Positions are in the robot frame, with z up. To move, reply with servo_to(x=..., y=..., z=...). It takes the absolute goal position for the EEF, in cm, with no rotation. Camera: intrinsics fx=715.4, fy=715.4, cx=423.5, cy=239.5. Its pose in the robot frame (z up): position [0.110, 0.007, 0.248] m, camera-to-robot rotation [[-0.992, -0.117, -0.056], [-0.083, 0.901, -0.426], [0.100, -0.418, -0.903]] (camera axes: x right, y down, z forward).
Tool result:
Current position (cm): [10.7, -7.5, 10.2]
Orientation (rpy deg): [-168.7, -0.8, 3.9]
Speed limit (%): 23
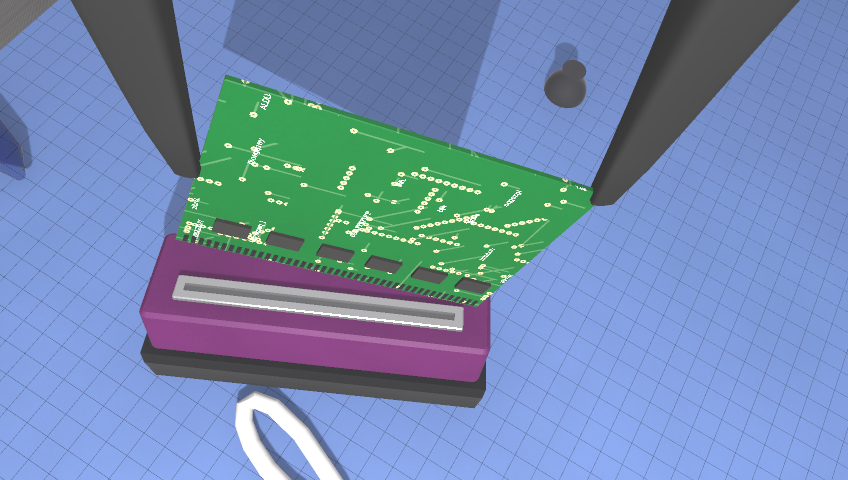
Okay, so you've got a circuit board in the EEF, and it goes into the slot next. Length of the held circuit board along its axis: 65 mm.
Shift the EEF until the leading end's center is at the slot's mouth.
servo_to(x=11.4, y=-8.0, z=6.3)
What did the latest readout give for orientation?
[-168.7, -0.8, 3.9]
